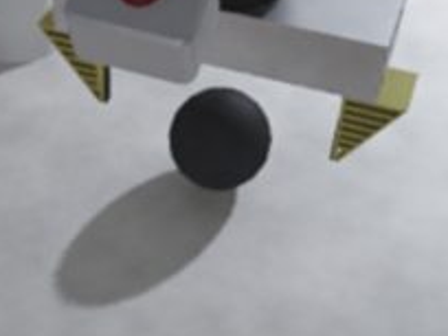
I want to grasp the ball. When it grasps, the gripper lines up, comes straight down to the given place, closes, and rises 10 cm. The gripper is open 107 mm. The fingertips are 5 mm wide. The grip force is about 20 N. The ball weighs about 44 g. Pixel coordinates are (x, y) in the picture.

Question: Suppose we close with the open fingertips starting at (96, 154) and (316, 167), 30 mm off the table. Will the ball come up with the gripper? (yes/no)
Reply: no
